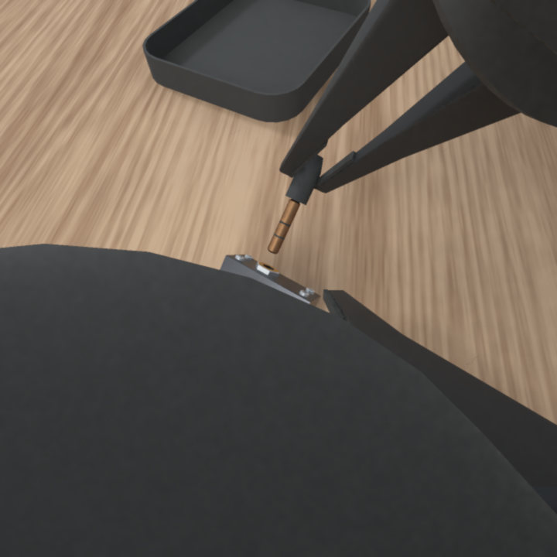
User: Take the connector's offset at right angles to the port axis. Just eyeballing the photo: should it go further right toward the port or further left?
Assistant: It should go further right.
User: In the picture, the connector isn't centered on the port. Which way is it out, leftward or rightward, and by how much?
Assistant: Leftward, 1.6 mm
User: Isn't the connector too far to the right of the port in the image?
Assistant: No
